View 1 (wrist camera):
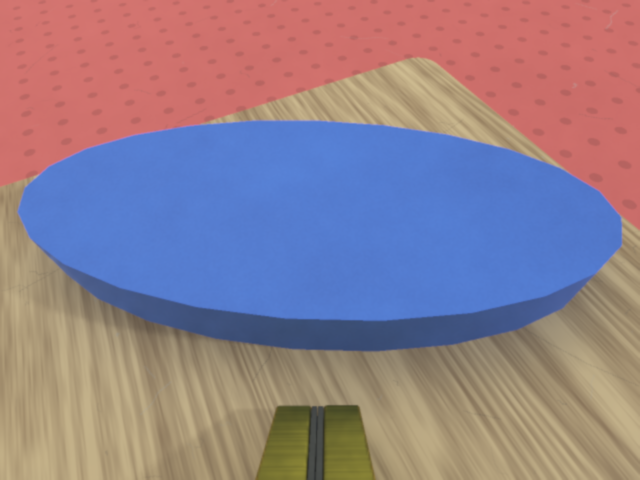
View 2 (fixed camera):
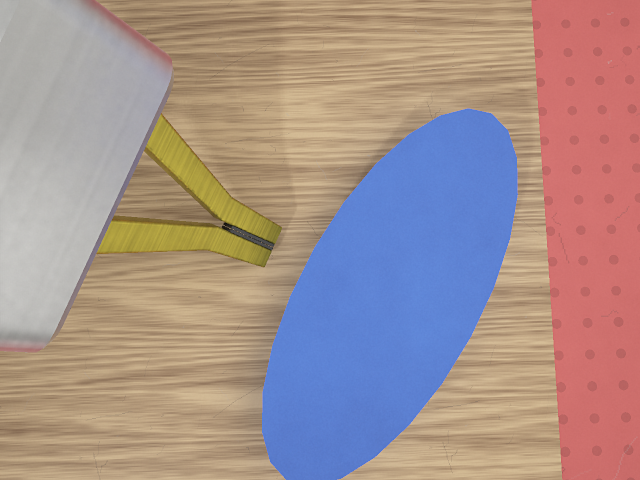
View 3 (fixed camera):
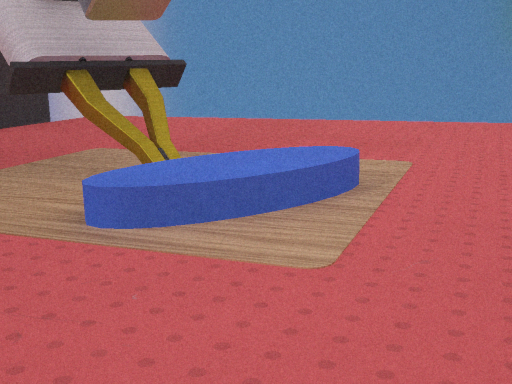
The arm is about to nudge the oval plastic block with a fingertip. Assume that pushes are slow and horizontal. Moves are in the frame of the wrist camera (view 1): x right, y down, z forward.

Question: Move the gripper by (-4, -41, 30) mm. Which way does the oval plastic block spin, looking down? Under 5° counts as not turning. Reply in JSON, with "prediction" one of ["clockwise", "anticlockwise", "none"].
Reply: {"prediction": "none"}

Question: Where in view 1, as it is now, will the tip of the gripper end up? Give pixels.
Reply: (306, 245)
